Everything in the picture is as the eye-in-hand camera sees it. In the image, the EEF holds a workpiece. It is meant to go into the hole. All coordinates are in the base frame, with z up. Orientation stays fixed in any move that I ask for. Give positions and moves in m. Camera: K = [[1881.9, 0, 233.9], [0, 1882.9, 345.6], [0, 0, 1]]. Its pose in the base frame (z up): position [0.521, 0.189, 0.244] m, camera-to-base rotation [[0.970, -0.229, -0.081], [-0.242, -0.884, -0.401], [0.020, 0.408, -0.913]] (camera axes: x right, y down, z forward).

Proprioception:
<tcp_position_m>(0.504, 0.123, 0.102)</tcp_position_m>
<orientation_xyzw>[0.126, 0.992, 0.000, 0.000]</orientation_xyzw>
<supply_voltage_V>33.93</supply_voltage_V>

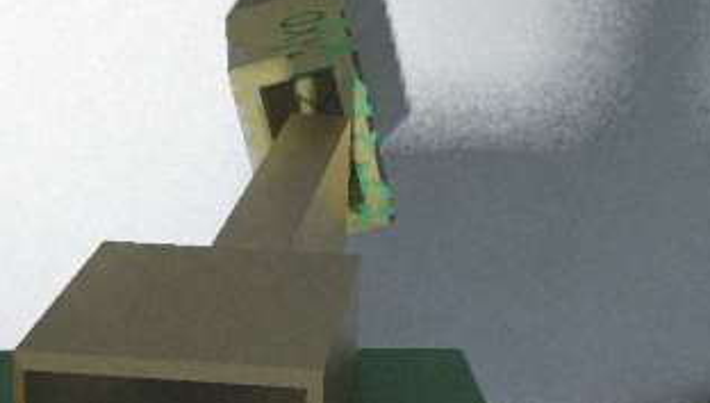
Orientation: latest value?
[0.126, 0.992, 0.000, 0.000]

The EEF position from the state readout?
(0.504, 0.123, 0.102)
